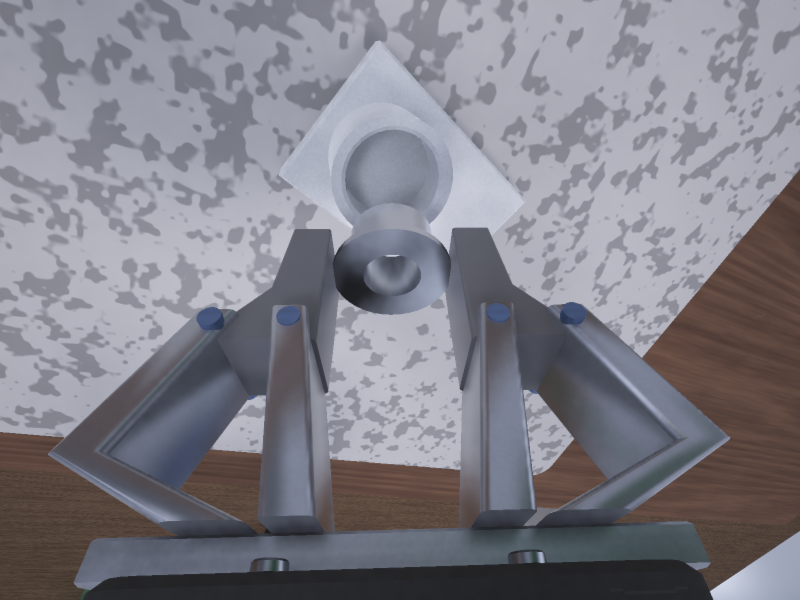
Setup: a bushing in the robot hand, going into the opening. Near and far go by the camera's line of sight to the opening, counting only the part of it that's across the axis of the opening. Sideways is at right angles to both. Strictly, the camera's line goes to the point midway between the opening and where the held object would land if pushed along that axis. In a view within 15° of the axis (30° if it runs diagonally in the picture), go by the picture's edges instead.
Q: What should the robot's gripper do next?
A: Swing the bushing's rear end 14° right and 11° toward the camera, pivoting on its leading end. Shift the bushing 7.7 mm right and 10.5 mm toward the camera. Then push it straight in.
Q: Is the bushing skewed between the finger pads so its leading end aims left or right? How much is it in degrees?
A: 0°
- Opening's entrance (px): [393, 181]
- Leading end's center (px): [391, 237]
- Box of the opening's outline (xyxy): [345, 130, 439, 226]
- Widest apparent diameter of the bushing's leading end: 80 px
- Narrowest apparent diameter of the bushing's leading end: 63 px
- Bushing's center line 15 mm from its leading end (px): [392, 272]
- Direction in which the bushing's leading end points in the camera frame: [-0.03, -0.74, 0.67]
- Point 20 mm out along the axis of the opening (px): [406, 203]
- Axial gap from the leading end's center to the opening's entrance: 11.7 mm
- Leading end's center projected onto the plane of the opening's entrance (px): [385, 222]
